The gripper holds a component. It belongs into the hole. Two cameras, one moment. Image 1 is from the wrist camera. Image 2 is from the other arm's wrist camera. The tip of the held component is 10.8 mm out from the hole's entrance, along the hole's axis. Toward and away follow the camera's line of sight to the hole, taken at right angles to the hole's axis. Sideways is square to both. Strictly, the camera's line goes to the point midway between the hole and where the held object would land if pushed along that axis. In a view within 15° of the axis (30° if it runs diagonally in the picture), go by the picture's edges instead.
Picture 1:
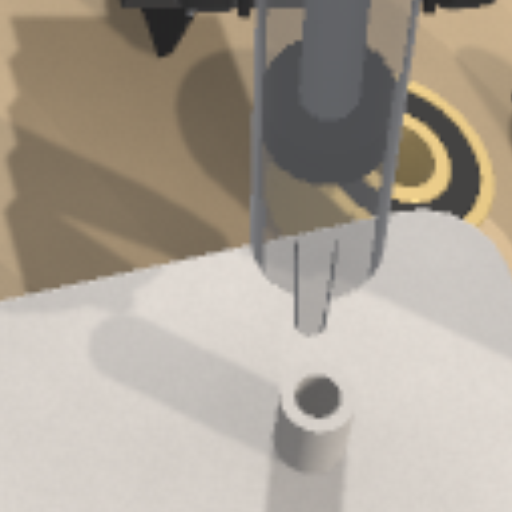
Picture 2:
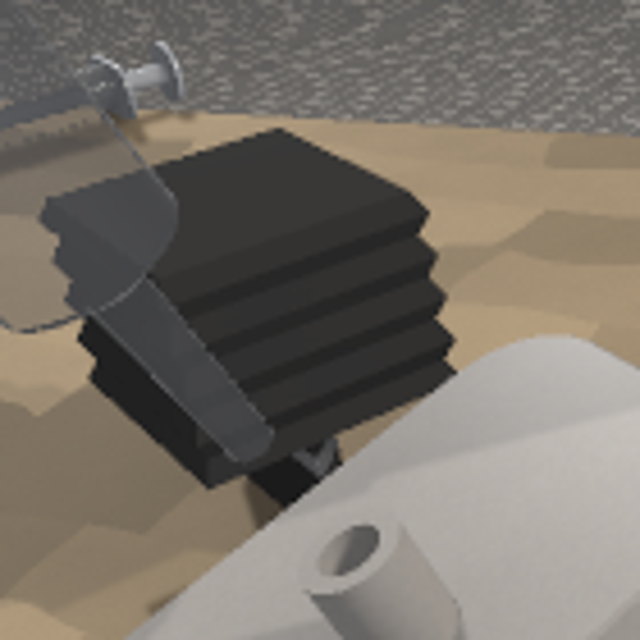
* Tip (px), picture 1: x=310, y=321
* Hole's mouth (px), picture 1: x=317, y=396
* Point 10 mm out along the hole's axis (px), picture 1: x=325, y=353
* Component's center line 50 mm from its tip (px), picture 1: x=329, y=94
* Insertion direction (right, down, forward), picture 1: [-0.02, 0.65, 0.76]
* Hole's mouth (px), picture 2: x=349, y=550
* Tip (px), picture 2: x=252, y=444
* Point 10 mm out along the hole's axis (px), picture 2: x=284, y=463
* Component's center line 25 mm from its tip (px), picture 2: x=49, y=215
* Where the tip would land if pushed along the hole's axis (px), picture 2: x=322, y=537
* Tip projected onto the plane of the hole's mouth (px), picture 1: x=302, y=368
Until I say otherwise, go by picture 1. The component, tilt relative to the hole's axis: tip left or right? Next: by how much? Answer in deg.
Right, 1.7°
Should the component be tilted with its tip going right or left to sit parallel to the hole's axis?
Left
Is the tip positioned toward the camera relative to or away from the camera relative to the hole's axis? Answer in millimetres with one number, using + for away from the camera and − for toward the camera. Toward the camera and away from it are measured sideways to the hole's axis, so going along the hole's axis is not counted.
3
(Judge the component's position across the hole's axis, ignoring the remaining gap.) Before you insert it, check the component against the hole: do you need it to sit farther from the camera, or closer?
Closer
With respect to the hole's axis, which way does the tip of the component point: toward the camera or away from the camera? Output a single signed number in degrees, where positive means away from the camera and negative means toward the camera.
5.9
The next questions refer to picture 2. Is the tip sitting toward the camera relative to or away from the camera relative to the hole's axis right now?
Away
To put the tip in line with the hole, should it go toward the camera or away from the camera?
Toward
